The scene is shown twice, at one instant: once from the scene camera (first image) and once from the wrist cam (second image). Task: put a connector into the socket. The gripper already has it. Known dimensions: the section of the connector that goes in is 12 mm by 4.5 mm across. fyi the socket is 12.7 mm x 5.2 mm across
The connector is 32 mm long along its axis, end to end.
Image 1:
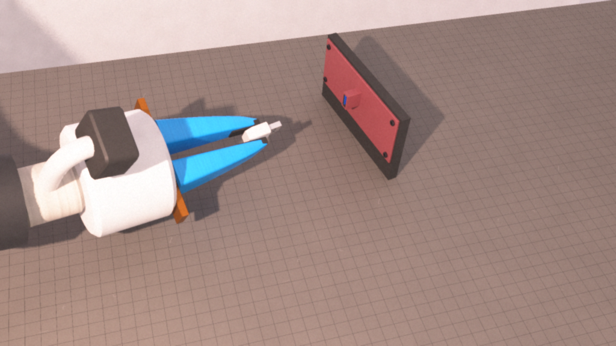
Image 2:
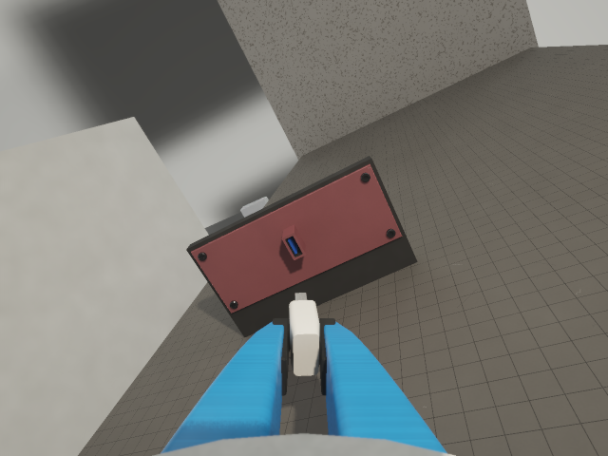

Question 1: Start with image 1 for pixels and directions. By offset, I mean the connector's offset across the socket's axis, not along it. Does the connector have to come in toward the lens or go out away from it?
out
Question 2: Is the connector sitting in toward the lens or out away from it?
in
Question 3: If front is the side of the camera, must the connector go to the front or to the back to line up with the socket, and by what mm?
To the back, 3 mm.
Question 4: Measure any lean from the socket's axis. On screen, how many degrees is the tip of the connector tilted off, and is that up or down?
3°, up
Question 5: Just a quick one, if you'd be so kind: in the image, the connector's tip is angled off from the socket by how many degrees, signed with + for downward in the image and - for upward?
-3°
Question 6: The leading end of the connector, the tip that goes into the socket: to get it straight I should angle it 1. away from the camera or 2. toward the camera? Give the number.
2
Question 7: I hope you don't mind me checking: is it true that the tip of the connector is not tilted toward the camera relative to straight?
Yes
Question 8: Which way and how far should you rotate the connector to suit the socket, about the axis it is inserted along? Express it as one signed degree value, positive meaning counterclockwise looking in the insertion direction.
+27°
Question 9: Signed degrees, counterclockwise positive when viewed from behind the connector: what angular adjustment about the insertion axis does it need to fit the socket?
+27
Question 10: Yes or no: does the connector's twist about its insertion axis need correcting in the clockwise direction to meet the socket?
No
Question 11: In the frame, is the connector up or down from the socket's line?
It's down from the line in the frame.
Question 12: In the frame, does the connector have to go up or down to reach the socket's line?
It has to go up in the frame.
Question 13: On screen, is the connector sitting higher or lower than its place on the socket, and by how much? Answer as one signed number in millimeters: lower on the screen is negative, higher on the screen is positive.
-4 mm
